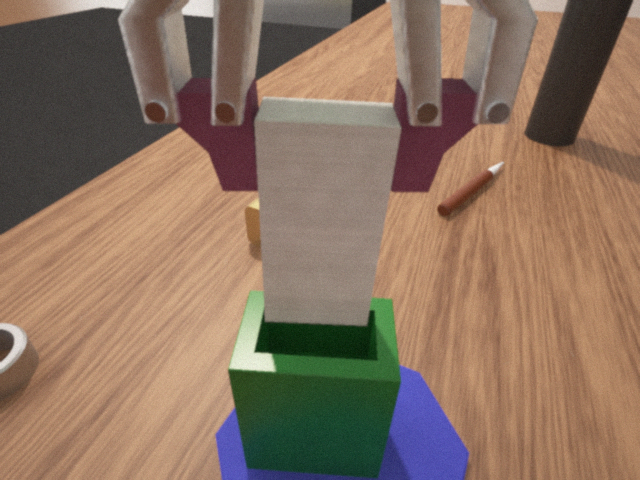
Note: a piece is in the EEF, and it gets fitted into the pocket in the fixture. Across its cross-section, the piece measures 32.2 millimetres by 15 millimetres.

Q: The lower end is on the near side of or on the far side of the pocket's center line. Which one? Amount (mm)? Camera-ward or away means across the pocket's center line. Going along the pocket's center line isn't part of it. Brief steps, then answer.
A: Lower end at x=316, y=306, pocket at x=317, y=330
Gap along the axis ≈ 4.0 mm
Pushed straight in, it lands at x=316, y=315
Its miss has a component of 15.2 px to the far side
Scale that way ≈ 2.3 px/mm
Offset = 15.2 / 2.3 = 6.6 mm
=> Far side, 6.6 mm
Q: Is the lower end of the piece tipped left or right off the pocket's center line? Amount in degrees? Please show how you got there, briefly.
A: Lower end at x=316, y=306
50 mm back along its center line: x=324, y=171
If it were straight, that would be at x=319, y=171
The difference has a component of 5.1 px right
At about 3.89 px/mm, that's 5.1 / 3.89 = 1.3 mm
Its upper end leans asin(1.3 / 50) = 1° that way, so its lower end points left
=> Left, 1°
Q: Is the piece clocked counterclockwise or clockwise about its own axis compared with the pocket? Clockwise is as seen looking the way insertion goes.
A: Counterclockwise
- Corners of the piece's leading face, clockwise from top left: x=270, y=288, x=363, y=292, x=366, y=326, x=265, y=322
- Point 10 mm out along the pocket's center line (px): x=318, y=308
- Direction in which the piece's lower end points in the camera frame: [-0.04, 0.79, 0.62]
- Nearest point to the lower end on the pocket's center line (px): x=317, y=322
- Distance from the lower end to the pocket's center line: 6.6 mm
